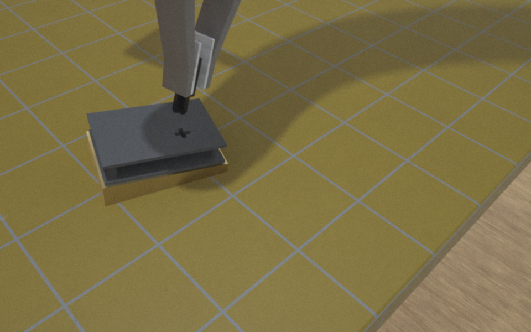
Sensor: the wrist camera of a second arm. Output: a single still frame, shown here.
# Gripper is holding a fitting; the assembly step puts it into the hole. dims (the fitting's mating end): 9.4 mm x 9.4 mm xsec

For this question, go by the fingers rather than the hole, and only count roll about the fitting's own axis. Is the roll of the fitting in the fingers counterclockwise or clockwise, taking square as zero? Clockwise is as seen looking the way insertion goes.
Clockwise
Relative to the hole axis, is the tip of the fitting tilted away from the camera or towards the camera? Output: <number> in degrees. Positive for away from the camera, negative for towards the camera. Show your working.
Tip at [179, 111]
10 mm back along its center line: [182, 95]
If it were straight, that would be at [179, 97]
The difference has a component of 1.8 px away from the camera
At about 0.99 px/mm, that's 1.8 / 0.99 = 1.8 mm
Its rear end leans asin(1.8 / 10) = 10° that way, so its tip points towards the camera
Answer: -10
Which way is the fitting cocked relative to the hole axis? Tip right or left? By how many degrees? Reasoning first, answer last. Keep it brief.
Tip at [179, 111]
10 mm back along its center line: [182, 95]
If it were straight, that would be at [179, 97]
The difference has a component of 2.8 px right
At about 1.79 px/mm, that's 2.8 / 1.79 = 1.6 mm
Its rear end leans asin(1.6 / 10) = 9° that way, so its tip points left
Answer: Left, 9°
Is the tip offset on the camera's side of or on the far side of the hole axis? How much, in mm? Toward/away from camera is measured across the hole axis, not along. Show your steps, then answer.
Tip at [179, 111], hole at [182, 133]
Gap along the axis ≈ 18.4 mm
Pushed straight in, it lands at [178, 136]
Its miss has a component of 3.5 px towards the camera
Scale that way ≈ 1.02 px/mm
Offset = 3.5 / 1.02 = 3.4 mm
Answer: Camera's side, 3.4 mm
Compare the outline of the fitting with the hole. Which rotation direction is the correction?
Clockwise
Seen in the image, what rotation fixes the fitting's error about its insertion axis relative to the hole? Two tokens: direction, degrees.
clockwise 20
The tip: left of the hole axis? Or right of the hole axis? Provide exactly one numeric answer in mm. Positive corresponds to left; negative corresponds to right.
+2.1
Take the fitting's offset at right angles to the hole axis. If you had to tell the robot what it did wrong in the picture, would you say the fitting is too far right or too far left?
I'd say it's too far left.
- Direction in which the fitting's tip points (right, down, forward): [-0.27, 0.84, 0.47]
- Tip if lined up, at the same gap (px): [183, 108]
